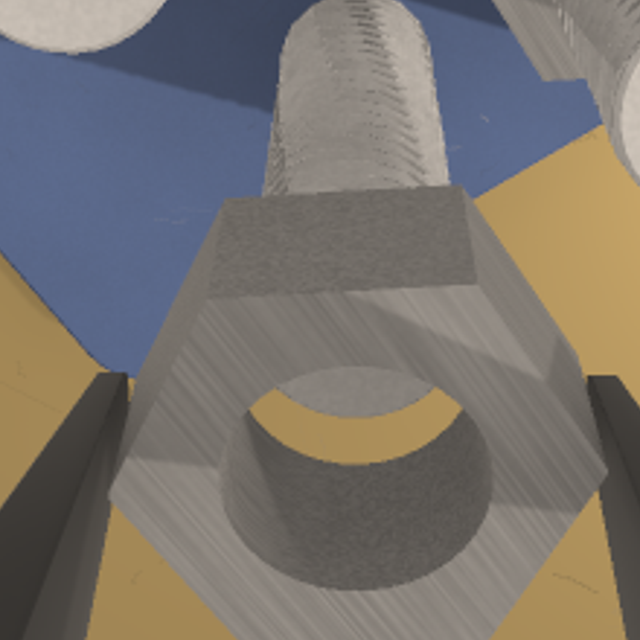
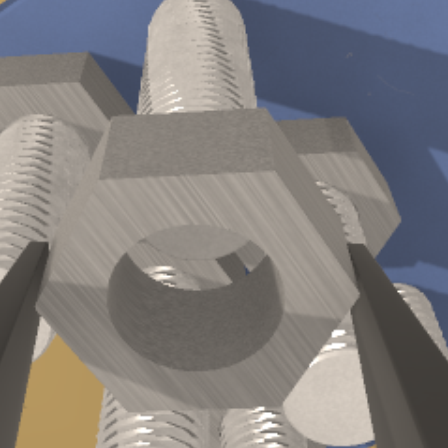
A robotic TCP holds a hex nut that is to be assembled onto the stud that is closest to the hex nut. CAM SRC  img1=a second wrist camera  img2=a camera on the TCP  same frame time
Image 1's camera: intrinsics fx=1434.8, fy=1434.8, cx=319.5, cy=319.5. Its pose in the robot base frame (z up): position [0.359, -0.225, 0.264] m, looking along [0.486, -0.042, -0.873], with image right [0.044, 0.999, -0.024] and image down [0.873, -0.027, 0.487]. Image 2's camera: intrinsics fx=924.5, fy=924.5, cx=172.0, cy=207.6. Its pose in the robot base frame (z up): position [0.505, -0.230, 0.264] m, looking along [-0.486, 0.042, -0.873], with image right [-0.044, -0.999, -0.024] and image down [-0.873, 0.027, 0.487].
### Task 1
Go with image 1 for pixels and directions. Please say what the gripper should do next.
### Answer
It's lined up and straight, so push it straight on.
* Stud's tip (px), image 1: [355, 329]
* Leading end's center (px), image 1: [355, 365]
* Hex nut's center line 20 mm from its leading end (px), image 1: [355, 481]
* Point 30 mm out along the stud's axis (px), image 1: [354, 500]
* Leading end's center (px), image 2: [196, 225]
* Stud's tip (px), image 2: [196, 202]
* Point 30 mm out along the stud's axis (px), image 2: [196, 311]
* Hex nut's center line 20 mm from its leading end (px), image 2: [195, 299]
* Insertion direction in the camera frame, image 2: [0.02, -0.49, 0.87]
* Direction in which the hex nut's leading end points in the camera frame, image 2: [0.03, -0.49, 0.87]
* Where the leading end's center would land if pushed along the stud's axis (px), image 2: [196, 202]
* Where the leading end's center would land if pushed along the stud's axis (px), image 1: [355, 329]
